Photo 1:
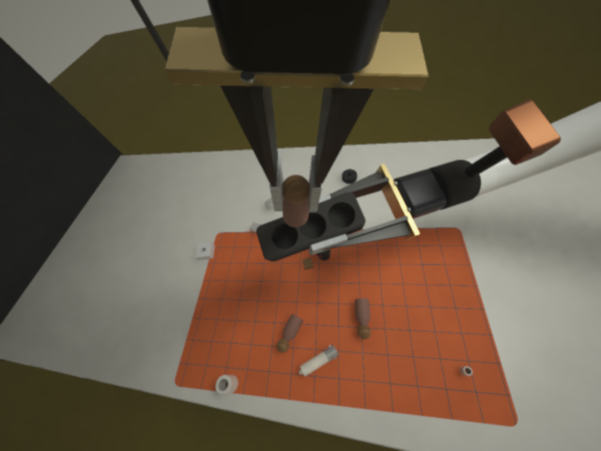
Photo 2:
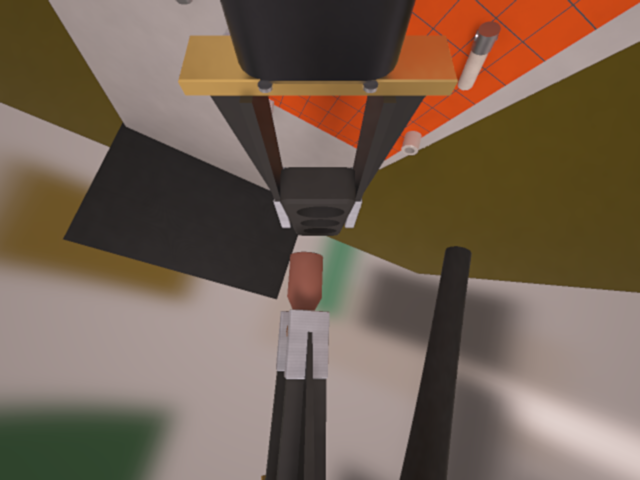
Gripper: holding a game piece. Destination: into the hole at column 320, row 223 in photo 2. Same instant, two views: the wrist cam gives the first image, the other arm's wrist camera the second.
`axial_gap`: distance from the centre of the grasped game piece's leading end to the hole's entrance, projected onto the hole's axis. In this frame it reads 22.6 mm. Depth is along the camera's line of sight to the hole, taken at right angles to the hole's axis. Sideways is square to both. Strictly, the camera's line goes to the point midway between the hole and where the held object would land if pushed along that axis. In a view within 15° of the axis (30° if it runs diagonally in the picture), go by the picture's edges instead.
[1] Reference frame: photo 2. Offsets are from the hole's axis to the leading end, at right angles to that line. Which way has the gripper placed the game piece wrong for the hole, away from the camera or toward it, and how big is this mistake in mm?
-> Away from the camera, 12.7 mm.

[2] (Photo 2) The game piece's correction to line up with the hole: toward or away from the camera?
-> Toward

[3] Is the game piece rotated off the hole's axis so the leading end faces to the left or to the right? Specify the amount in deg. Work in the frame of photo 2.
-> 3 degrees right

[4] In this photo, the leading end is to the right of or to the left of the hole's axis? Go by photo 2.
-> left

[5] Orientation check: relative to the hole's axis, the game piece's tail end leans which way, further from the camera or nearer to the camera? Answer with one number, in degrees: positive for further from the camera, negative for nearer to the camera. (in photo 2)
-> -11

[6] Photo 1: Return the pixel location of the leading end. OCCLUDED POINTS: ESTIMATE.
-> (295, 215)

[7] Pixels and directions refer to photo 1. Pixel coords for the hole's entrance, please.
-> (313, 225)

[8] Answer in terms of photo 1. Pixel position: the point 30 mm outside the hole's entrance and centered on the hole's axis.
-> (310, 218)

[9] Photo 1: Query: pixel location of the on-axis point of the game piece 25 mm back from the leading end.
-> (295, 204)

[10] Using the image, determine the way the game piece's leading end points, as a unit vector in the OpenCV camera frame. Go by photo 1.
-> [-0.02, 0.33, 0.94]

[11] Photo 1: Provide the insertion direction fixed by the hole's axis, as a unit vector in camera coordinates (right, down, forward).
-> [0.15, 0.23, 0.96]

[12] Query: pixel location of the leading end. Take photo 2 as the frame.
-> (306, 256)

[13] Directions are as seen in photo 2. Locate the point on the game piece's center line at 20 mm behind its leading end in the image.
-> (305, 282)

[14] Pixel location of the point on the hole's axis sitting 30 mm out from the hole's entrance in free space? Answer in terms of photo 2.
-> (320, 265)

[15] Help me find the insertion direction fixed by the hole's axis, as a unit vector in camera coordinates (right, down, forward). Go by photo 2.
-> [0.00, -0.99, 0.13]

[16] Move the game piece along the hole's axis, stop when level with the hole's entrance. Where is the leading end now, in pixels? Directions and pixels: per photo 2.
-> (307, 226)

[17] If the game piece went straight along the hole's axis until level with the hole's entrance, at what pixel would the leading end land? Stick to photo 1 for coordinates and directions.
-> (298, 221)

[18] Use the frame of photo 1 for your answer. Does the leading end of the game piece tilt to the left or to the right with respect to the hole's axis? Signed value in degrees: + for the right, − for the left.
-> -11

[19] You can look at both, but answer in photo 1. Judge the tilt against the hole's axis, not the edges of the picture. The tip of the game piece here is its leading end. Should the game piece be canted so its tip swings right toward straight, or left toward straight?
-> Right

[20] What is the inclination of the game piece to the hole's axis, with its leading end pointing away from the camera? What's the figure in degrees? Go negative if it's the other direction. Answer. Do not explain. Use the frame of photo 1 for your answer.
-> -1

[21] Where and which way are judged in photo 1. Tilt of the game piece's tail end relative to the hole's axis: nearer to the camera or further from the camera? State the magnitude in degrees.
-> 1 degree further
